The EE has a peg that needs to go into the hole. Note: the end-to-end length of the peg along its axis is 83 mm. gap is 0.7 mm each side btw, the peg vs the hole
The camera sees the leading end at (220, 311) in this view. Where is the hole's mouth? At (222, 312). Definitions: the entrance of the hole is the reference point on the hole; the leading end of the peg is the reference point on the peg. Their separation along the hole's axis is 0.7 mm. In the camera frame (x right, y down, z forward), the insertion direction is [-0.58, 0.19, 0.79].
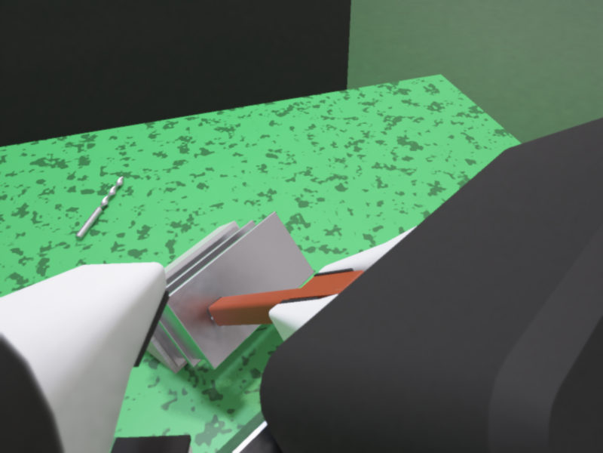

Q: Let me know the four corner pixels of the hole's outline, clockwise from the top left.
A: (205, 309), (223, 293), (238, 314), (220, 330)
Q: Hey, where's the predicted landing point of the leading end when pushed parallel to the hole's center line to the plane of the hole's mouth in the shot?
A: (220, 311)
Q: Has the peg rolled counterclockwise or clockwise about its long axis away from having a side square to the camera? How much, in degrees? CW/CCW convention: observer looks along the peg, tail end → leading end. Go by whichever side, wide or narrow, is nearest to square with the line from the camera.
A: Counterclockwise, 30 deg
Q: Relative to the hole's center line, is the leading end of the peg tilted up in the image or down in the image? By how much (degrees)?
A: Up, 1 deg
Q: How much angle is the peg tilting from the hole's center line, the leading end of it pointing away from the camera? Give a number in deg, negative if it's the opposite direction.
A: -5
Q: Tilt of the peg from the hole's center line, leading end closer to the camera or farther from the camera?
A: Closer
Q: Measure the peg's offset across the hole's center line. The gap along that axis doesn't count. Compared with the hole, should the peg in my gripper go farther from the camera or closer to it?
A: It should go farther from the camera.
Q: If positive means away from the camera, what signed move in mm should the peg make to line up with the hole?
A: +1 mm
